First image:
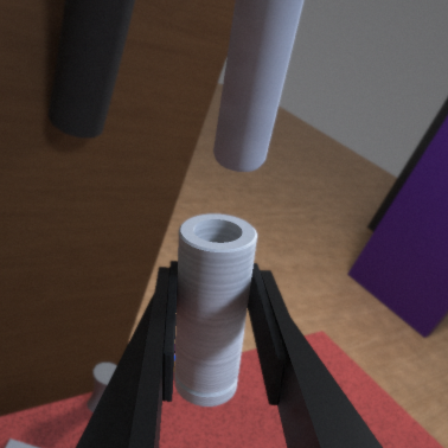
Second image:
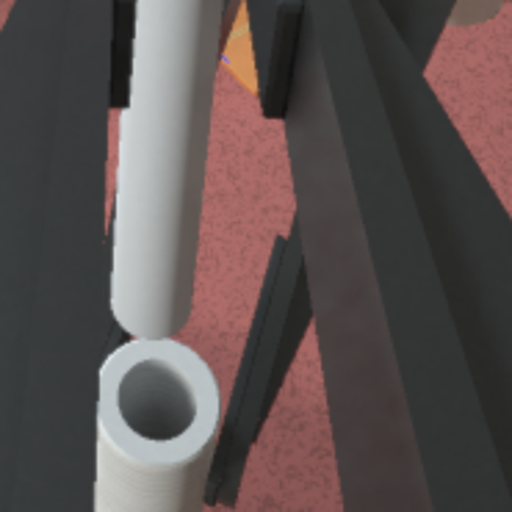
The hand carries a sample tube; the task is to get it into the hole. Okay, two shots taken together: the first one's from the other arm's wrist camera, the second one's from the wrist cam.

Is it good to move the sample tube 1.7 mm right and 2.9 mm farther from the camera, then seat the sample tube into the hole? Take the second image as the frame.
No. That move goes the wrong way. Tilt the sample tube's rear end 12.3 degrees closer to the camera, pivoting on its tip. Move the sample tube 1.7 mm right and 2.9 mm closer to the camera. Then push it straight in.
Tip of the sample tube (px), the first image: x=238, y=158
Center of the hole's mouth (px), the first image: x=217, y=230
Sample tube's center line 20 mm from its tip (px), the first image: x=262, y=34
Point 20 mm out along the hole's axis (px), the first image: x=226, y=126
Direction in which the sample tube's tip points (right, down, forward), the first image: [-0.07, 0.68, 0.73]
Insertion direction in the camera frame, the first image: [-0.02, 0.82, 0.57]
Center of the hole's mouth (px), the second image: x=157, y=398
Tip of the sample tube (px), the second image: x=150, y=309
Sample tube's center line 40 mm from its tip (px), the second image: x=173, y=19
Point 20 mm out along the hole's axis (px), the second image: x=166, y=315
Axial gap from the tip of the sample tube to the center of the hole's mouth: 15.3 mm
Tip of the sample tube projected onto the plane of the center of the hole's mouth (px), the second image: x=145, y=372
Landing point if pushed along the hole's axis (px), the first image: x=230, y=236
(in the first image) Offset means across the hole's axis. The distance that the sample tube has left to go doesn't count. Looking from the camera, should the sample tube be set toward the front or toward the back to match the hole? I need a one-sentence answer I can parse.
It should be set toward the back.
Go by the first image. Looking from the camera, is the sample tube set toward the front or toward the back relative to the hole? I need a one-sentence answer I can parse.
It is set toward the front.
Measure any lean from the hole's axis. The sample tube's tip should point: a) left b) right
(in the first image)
b
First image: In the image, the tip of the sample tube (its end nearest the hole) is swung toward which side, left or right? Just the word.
left
